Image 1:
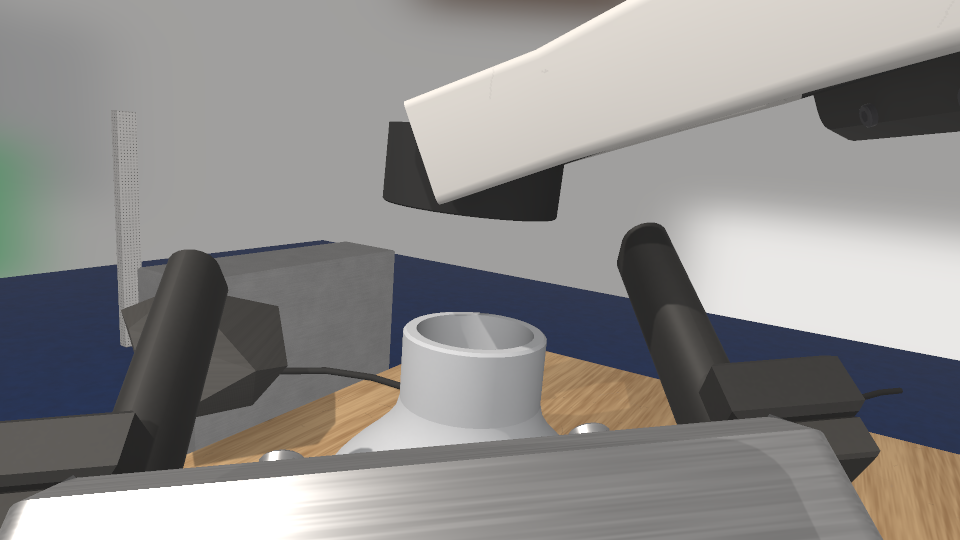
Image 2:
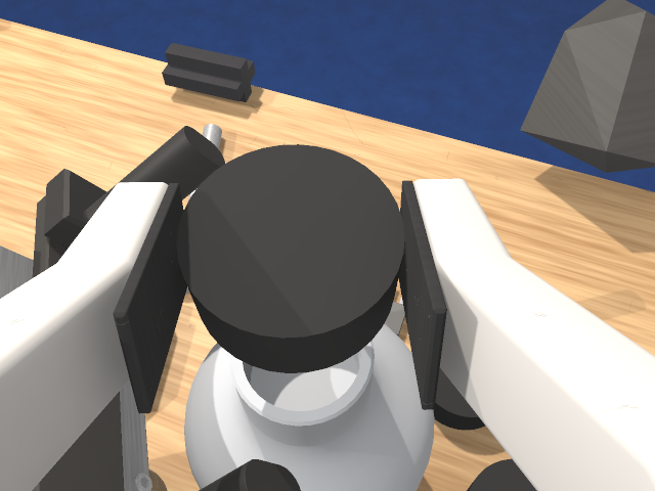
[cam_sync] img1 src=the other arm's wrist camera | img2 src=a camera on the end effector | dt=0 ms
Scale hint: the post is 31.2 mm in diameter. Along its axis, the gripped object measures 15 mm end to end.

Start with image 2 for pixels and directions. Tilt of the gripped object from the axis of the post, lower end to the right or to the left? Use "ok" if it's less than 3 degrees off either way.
ok
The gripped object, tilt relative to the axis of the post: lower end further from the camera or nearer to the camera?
Further
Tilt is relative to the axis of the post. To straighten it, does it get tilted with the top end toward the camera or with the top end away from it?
Top away
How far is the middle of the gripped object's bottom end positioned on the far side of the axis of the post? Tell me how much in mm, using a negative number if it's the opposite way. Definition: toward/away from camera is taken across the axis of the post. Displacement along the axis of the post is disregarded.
3.1
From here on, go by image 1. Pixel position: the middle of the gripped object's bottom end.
(470, 208)
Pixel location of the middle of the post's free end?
(475, 330)
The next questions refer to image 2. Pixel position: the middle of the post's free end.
(301, 352)
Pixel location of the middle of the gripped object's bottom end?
(295, 277)
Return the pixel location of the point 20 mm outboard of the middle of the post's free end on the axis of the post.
(296, 309)
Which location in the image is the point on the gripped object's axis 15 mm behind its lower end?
(291, 233)
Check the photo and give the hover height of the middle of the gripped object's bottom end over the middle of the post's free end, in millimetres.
26.4 mm
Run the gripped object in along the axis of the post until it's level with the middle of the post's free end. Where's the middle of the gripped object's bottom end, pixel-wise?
(302, 339)
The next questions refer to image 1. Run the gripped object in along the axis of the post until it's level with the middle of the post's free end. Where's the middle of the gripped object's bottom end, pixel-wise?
(461, 328)
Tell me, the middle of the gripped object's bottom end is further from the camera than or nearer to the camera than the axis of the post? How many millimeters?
Further, 0.6 mm
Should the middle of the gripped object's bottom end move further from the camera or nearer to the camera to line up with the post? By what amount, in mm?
Nearer, 0.6 mm
